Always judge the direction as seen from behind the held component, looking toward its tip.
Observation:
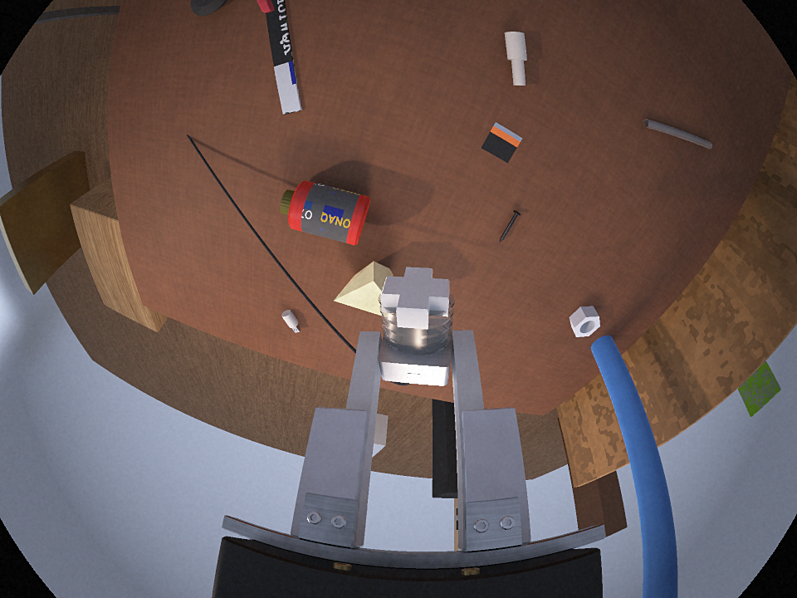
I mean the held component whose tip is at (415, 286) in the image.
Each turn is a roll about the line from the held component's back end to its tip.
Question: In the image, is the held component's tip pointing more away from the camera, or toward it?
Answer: Toward
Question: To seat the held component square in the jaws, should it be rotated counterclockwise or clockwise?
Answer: Clockwise
